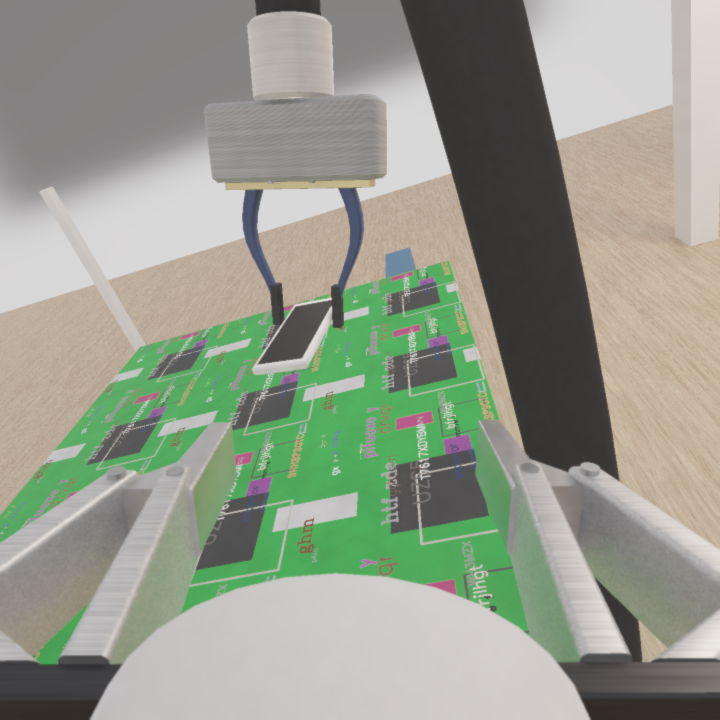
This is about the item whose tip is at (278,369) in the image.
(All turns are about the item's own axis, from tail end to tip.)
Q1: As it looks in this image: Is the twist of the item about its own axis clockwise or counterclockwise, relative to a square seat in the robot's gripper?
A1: Counterclockwise

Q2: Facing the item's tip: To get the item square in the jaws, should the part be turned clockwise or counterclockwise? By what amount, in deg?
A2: Clockwise, 13 deg

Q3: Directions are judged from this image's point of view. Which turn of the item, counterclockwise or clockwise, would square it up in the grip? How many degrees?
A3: Clockwise, 13 deg

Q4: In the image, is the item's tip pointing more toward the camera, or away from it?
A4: Toward
